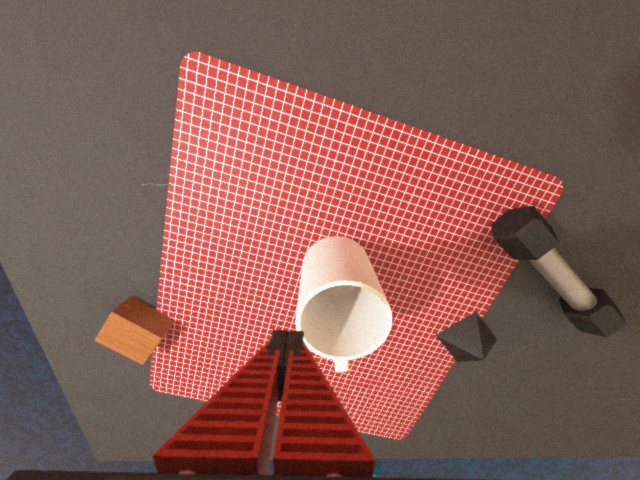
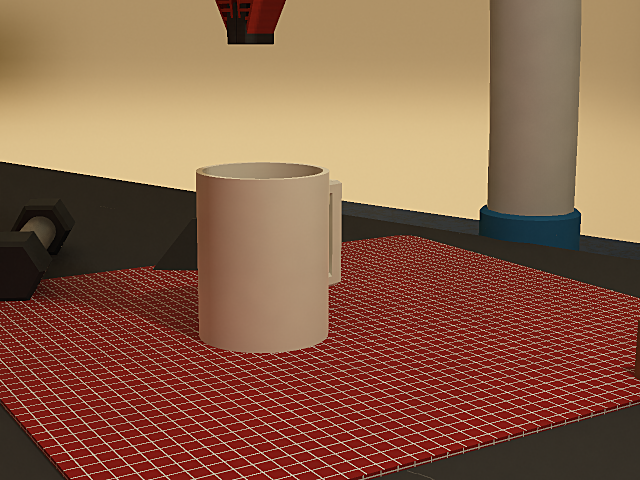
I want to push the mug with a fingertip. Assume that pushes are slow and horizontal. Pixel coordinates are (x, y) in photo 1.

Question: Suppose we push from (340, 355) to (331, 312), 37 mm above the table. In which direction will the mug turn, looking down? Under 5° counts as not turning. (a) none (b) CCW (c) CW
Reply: c
